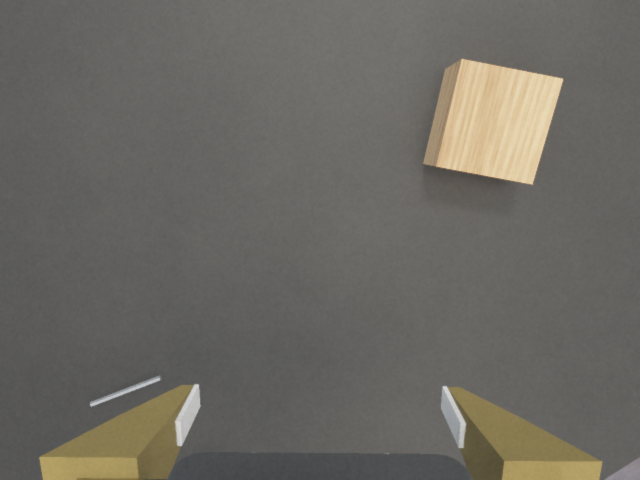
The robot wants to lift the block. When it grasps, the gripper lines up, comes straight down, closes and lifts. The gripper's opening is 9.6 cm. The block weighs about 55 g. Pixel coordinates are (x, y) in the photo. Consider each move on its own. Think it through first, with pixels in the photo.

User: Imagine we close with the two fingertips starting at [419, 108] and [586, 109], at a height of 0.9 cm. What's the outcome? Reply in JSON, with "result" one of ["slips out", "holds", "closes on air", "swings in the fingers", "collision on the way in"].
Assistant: Way in: clear.
The fingers overlap it by 2.1 cm from their tips.
Width at the pads: 5.6 cm
Once gripped, the pads press on it about 10° from head-on.
Weight: about 55 g
Center of mass: [487, 124], 0.9 cm horizontally from the middle of where it's gripped
The pads can hold that.
Answer: {"result": "holds"}

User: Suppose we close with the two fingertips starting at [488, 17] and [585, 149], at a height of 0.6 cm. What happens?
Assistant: Way in: clear.
The fingers overlap it by 2.5 cm from their tips.
They meet a corner or a slope.
That's too steep for friction to hold.
Answer: It slips out as the fingers close.

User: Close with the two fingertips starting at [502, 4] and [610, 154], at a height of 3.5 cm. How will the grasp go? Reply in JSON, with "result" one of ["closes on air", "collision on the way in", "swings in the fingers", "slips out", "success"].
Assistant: Way in: clear.
Between the pads: nothing. They close 0.5 cm short of it.
Answer: {"result": "closes on air"}

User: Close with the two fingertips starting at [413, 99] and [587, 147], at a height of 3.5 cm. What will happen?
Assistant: Way in: clear.
Between the pads: nothing. They close 0.5 cm short of it.
Answer: The fingers miss it, and close on air.

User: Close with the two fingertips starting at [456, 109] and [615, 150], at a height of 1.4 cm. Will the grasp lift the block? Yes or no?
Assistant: Way in: a finger hits the block at [465, 97].
Answer: No

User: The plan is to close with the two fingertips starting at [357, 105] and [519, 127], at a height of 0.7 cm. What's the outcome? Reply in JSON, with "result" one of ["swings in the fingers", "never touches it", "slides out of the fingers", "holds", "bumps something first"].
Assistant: Way in: a finger hits the block at [540, 134].
Answer: {"result": "bumps something first"}
